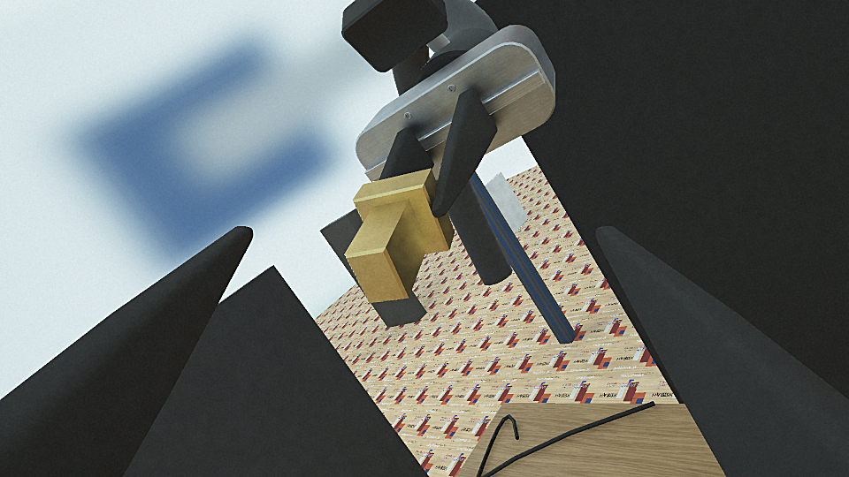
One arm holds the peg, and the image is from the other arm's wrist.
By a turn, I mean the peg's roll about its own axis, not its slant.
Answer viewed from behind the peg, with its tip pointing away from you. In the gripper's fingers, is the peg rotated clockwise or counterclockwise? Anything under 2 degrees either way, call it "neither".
Counterclockwise

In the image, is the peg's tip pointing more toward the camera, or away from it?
Toward

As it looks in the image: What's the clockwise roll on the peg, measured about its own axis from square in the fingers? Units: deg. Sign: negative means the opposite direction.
+15.2

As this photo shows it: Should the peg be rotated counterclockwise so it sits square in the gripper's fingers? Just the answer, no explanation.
Yes
